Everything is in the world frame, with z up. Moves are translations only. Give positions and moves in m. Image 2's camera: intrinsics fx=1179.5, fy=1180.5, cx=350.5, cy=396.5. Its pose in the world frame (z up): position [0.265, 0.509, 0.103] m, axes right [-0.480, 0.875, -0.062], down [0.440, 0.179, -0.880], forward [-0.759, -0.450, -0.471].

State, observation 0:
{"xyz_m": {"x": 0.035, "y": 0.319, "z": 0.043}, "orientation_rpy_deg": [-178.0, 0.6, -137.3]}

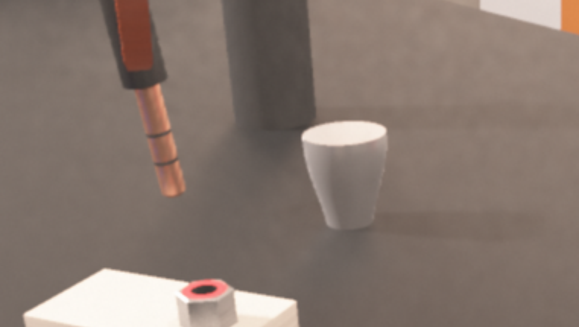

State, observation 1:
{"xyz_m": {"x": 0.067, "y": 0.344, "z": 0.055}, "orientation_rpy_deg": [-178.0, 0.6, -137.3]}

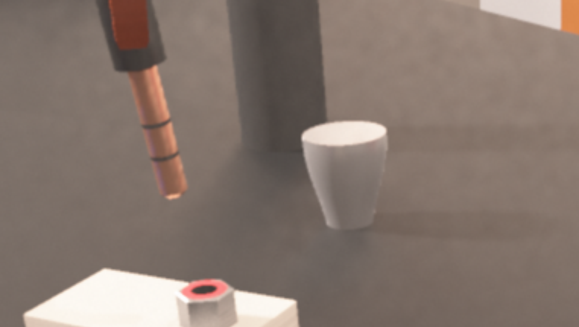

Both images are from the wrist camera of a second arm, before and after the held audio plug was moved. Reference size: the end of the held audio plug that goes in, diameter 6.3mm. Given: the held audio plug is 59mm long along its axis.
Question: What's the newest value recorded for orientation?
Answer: [-178.0, 0.6, -137.3]
